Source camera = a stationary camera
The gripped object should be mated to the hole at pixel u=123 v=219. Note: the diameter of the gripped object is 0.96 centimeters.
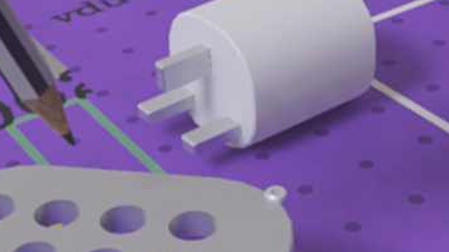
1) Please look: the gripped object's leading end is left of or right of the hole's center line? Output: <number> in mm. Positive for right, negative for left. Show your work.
Bottom at (73, 144), hole at (123, 219)
Gap along the axis ≈ 17.4 mm
Pushed straight in, it lands at (84, 212)
Its miss has a component of 38.2 px left
Scale that way ≈ 4.76 px/mm
Offset = 38.2 / 4.76 = 8.0 mm
So: -8.0

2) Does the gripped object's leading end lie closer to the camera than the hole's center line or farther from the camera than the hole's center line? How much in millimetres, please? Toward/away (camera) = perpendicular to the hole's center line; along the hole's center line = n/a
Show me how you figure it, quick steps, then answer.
Bottom at (73, 144), hole at (123, 219)
Gap along the axis ≈ 17.4 mm
Pushed straight in, it lands at (84, 212)
Its miss has a component of 12.3 px farther from the camera
Scale that way ≈ 2.82 px/mm
Offset = 12.3 / 2.82 = 4.4 mm
So: Farther, 4.4 mm

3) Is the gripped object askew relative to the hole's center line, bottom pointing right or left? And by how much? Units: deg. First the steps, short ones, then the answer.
Bottom at (73, 144)
30 mm back along its center line: (8, 45)
If it were straight, that would be at (52, 12)
The difference has a component of 47.5 px left
At about 5.32 px/mm, that's 47.5 / 5.32 = 8.9 mm
Its tail end leans asin(8.9 / 30) = 17° that way, so its bottom points right
So: Right, 17°

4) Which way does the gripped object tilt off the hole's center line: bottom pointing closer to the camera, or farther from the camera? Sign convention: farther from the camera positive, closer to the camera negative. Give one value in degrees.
+14
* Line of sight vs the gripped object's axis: 47°
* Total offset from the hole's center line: 9.1 mm
